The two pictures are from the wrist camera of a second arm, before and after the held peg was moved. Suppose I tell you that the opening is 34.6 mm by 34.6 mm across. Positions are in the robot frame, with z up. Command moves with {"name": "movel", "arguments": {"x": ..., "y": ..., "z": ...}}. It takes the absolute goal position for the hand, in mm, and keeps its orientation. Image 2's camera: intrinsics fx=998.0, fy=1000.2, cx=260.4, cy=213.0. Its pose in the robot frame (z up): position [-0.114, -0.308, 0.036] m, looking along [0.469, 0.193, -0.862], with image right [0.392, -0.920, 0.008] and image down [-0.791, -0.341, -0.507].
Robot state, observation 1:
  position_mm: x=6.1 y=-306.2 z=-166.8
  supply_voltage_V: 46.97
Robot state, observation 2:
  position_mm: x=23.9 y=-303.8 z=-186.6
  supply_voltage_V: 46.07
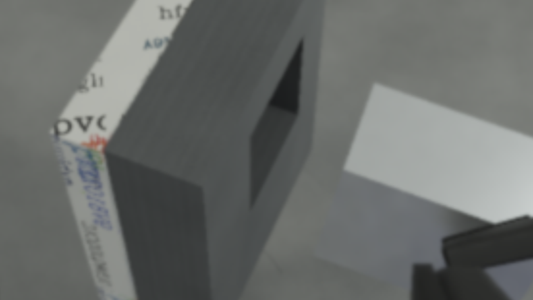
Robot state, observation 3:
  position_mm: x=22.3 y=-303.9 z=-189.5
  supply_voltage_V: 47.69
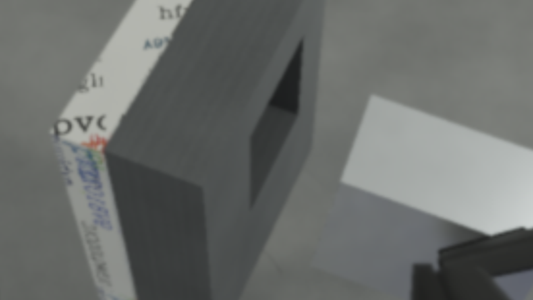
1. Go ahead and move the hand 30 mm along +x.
{"name": "movel", "arguments": {"x": 52.3, "y": -303.9, "z": -189.5}}
